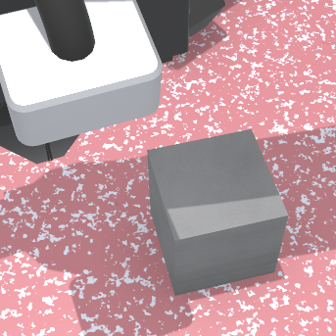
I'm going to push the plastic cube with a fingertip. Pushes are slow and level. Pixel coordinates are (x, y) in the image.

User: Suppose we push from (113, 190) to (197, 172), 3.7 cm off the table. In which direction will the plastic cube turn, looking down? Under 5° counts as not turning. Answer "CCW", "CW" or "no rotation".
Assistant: CW
